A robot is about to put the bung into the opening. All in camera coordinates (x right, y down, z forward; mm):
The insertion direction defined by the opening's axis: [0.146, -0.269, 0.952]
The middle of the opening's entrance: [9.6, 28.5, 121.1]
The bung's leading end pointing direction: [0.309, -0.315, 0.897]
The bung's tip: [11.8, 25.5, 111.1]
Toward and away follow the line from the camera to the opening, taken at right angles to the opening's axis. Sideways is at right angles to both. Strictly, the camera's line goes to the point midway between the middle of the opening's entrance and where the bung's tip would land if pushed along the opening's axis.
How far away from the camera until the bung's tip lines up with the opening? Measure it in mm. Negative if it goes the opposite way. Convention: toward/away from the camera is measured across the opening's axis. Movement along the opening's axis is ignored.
5.8
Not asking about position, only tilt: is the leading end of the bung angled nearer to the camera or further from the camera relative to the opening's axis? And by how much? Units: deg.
4 degrees nearer
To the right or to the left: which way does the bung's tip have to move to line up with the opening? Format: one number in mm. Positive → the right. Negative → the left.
-3.0
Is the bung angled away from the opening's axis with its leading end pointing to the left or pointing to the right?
right
